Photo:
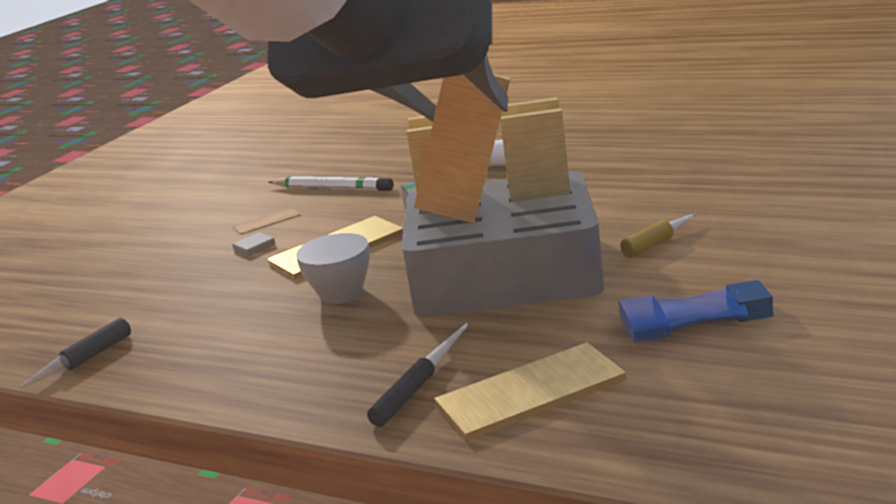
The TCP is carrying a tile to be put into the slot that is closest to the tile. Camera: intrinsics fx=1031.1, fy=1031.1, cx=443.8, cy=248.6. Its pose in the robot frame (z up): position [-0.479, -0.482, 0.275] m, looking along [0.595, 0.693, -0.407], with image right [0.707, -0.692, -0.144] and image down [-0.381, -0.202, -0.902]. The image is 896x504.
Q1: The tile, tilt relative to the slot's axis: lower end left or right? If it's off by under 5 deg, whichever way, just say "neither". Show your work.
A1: Lower end at (444, 214)
50 mm back along its center line: (463, 133)
If it were straight, that would be at (431, 133)
The difference has a component of 31.6 px right
At about 1.78 px/mm, that's 31.6 / 1.78 = 17.8 mm
Its back end leans asin(17.8 / 50) = 21° that way, so its lower end points left
Answer: left
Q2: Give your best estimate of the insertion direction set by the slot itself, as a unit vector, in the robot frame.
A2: [0.00, 0.00, -1.00]
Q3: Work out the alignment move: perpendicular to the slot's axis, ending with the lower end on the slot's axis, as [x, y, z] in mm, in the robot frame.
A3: [2.7, -0.5, 0.0]
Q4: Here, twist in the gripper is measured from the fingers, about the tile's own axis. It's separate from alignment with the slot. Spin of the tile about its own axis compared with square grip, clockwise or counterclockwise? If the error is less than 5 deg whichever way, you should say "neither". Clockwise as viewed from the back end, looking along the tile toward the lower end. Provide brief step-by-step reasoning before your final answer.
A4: Across its lower end, its midline runs from (414, 206) to (474, 222)
Square in the fingers, that would run from (416, 204) to (472, 224)
So it's rolled about 13° counterclockwise
Answer: counterclockwise
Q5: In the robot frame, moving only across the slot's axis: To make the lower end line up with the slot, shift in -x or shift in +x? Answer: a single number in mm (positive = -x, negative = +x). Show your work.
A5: Move right ≈ 2.4 mm, along [0.75, -0.66, 0.00]
Move away from the camera ≈ 1.4 mm, along [0.66, 0.75, 0.00]
x: 2.4 × 0.75 + 1.4 × 0.66 = 2.7 mm
Answer: -2.7
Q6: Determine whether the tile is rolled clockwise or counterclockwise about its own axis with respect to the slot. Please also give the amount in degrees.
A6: clockwise, 9 deg
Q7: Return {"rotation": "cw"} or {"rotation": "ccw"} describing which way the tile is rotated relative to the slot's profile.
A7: {"rotation": "cw"}
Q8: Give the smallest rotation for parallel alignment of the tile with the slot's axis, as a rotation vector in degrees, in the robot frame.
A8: [-14, -15, 0]
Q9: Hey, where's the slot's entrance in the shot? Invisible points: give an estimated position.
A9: (449, 223)
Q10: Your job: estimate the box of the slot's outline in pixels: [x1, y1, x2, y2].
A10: [417, 216, 482, 229]
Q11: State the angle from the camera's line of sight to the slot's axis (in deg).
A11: 67 deg
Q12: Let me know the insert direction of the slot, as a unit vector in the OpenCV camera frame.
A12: [0.14, 0.90, 0.41]
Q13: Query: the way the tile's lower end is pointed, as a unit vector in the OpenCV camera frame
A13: [-0.22, 0.90, 0.39]
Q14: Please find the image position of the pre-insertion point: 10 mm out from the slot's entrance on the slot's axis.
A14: (447, 207)
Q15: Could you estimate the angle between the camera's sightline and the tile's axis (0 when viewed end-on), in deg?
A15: 69 deg
